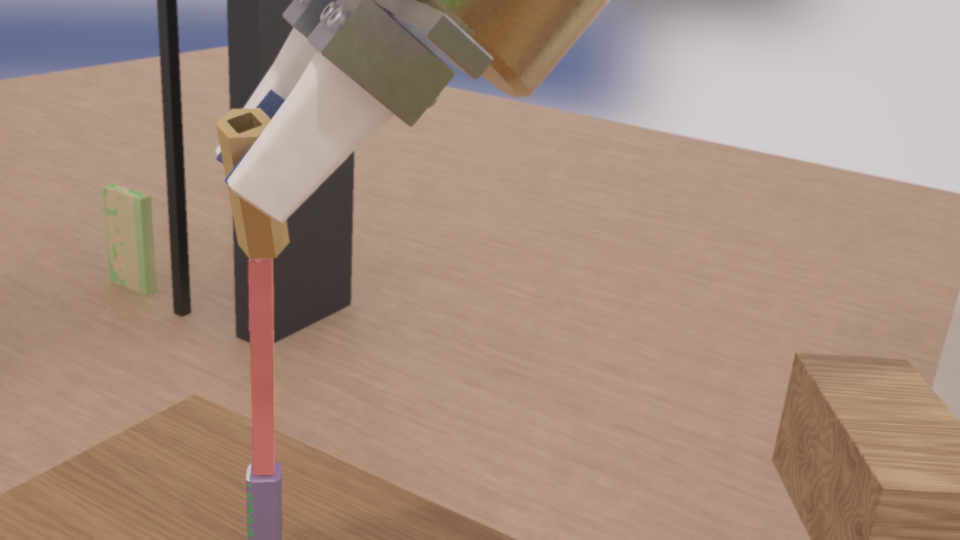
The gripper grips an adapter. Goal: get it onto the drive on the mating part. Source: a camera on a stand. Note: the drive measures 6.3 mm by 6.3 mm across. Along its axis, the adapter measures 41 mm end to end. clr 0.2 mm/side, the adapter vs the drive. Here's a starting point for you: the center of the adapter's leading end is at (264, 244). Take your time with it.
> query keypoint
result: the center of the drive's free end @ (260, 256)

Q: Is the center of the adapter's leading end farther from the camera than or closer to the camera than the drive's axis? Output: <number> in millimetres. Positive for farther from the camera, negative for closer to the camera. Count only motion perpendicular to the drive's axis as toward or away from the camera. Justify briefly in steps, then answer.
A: Leading end at (264, 244), drive at (260, 256)
Gap along the axis ≈ 4.0 mm
Pushed straight on, it lands at (264, 257)
Its miss has a component of 0.9 px closer to the camera
Scale that way ≈ 1.36 px/mm
Offset = 0.9 / 1.36 = 0.7 mm
Answer: -0.7
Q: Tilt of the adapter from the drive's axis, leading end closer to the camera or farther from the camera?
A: farther
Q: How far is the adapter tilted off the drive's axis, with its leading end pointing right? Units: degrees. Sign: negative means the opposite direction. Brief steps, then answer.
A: Leading end at (264, 244)
30 mm back along its center line: (250, 158)
If it were straight, that would be at (262, 139)
The difference has a component of 12.5 px left
At about 3.93 px/mm, that's 12.5 / 3.93 = 3.2 mm
Its back end leans asin(3.2 / 30) = 6° that way, so its leading end points right
Answer: 6
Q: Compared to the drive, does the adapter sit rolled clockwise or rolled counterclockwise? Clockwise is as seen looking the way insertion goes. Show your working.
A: Across its leading end, its midline runs from (244, 252) to (283, 235)
Matched to the drive, that would run from (241, 245) to (286, 243)
So it's rolled about 30° counterclockwise
Answer: counterclockwise
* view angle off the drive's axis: 68°
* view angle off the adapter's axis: 48°
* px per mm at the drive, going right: 3.7
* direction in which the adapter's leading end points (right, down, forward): [-0.03, 0.72, 0.70]
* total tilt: 22°
